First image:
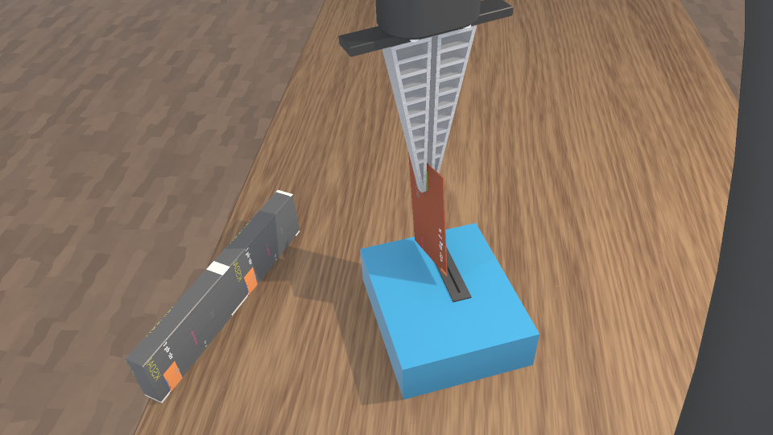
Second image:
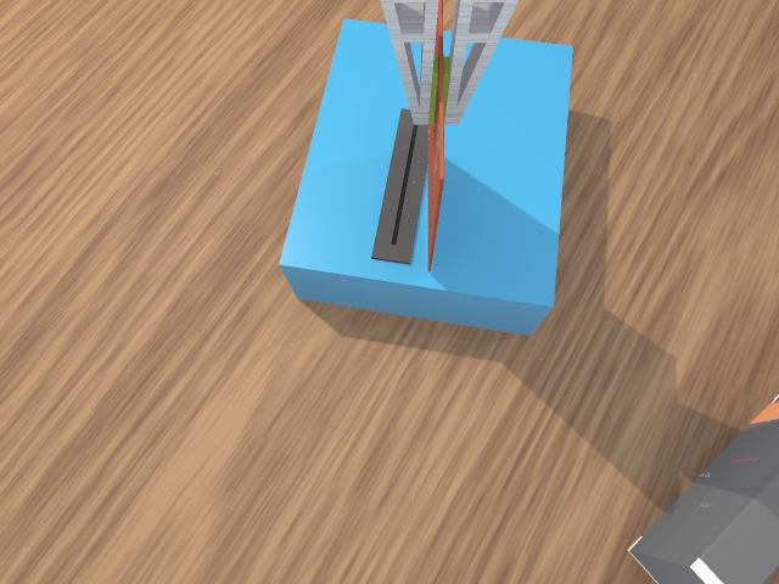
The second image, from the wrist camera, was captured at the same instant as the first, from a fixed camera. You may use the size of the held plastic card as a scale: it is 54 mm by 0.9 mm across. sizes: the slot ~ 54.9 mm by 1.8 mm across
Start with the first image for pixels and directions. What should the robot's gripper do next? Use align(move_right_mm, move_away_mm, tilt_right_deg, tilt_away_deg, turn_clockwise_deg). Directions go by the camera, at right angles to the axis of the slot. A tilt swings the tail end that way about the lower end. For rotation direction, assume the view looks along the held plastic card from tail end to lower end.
align(13.3, -5.6, 3, -9, 9)
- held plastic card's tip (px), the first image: x=430, y=257
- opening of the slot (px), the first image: x=447, y=267
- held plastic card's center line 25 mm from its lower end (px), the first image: x=428, y=231
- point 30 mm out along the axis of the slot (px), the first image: x=448, y=239
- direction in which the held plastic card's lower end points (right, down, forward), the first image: [0.09, 0.83, 0.55]
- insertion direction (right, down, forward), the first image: [0.05, 0.73, 0.68]
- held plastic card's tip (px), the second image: x=429, y=201
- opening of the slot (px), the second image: x=405, y=181
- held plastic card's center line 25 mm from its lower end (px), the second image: x=431, y=174
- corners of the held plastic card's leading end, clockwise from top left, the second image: x=427, y=137, x=430, y=137, x=430, y=268, x=428, y=268
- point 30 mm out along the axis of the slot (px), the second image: x=406, y=133
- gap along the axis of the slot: 4.4 mm
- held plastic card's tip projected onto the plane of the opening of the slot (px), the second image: x=428, y=207
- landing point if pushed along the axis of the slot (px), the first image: x=430, y=261
